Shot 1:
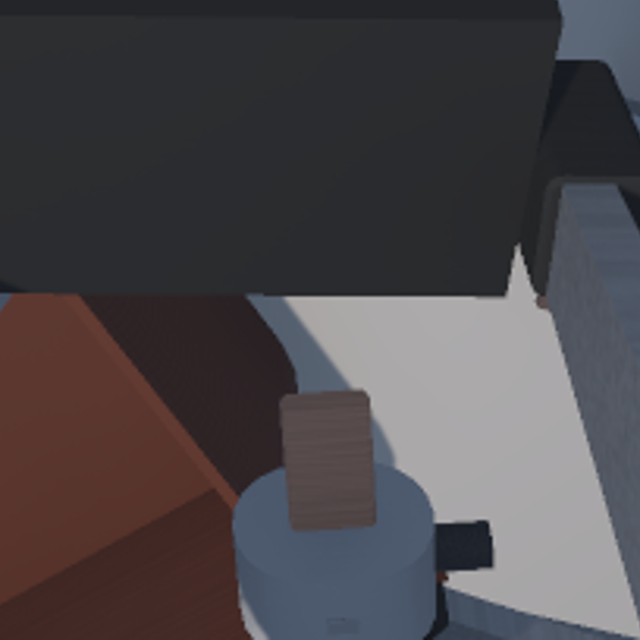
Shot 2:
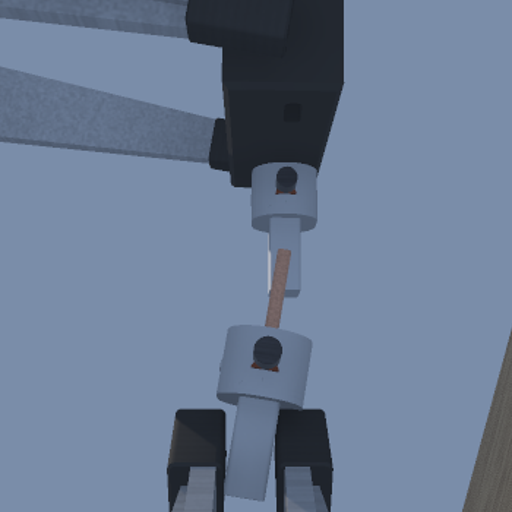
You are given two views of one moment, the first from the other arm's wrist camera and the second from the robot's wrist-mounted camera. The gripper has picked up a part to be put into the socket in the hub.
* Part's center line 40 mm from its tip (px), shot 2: (251, 450)
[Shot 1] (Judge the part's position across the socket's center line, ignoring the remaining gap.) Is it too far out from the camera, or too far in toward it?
Too far in toward the camera, 1.9 mm.
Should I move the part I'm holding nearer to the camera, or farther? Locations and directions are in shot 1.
I should move it farther.
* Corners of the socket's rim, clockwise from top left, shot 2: (284, 103), (303, 103), (300, 122), (282, 122)
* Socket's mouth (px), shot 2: (292, 113)
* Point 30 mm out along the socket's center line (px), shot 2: (292, 254)
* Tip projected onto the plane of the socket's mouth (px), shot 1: (348, 203)
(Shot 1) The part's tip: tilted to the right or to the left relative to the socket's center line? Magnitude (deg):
Left, 8°
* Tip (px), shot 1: (324, 400)
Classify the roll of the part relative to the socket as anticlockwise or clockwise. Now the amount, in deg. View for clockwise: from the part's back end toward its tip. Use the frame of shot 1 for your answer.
0°
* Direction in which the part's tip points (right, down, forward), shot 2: [0.16, -0.96, 0.21]
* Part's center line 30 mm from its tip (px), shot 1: (338, 596)
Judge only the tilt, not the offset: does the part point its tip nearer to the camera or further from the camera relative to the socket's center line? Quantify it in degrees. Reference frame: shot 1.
Further, 8°
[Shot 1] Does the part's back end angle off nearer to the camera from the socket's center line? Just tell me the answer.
Yes
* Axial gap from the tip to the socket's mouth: 30.3 mm
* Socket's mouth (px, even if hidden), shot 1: (347, 189)
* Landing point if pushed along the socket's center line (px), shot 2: (283, 113)
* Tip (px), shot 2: (283, 256)
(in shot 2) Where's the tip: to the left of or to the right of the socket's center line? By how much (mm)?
Left, 1.9 mm
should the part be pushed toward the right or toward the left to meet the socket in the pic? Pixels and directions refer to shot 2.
toward the right
